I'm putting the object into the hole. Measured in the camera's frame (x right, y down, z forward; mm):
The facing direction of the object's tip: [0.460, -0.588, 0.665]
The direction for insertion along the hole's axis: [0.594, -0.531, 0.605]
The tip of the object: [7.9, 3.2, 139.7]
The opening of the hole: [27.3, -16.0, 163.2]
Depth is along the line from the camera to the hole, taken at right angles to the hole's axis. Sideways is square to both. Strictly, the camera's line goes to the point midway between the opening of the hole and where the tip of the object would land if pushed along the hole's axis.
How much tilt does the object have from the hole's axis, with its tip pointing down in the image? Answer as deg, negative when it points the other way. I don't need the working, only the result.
-8
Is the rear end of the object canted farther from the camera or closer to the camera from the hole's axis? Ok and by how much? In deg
4° closer
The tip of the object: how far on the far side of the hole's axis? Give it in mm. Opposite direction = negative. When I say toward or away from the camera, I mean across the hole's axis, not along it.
-2
